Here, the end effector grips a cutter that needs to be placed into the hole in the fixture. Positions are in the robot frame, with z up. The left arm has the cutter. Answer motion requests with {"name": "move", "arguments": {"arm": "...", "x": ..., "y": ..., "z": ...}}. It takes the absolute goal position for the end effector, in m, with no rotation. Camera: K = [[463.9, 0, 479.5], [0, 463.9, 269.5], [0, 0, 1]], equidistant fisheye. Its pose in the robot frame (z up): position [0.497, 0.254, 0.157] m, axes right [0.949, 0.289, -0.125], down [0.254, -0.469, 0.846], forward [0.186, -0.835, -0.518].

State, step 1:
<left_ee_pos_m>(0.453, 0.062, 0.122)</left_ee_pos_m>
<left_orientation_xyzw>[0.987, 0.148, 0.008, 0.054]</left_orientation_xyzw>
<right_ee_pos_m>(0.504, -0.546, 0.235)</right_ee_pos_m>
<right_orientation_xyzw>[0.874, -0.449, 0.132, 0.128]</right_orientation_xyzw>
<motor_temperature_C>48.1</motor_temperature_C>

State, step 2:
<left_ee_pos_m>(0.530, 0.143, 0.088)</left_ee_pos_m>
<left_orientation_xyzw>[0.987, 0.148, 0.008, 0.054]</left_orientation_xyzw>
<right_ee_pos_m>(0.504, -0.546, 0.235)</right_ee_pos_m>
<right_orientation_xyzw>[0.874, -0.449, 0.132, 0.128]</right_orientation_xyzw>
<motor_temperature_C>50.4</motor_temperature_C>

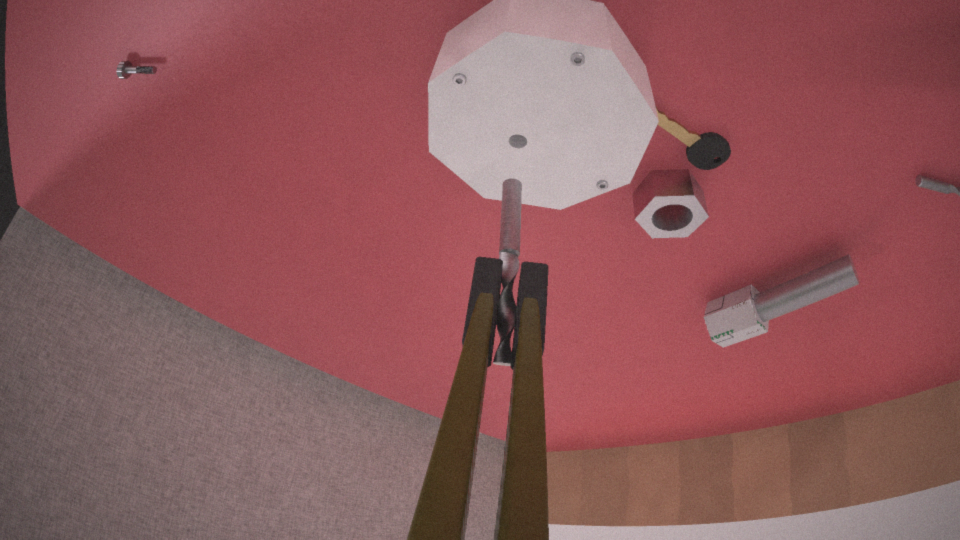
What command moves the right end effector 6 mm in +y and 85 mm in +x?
{"name": "move", "arguments": {"arm": "right", "x": 0.589, "y": -0.540, "z": 0.235}}
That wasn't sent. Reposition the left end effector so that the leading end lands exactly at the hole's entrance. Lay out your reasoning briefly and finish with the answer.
Now at (0.530, 0.143, 0.088)
Move by (0.000, 0.001, -0.020)
x: 0.530 + 0.000 = 0.530
y: 0.143 + 0.001 = 0.144
z: 0.088 - 0.020 = 0.068
=> {"name": "move", "arguments": {"arm": "left", "x": 0.530, "y": 0.144, "z": 0.068}}
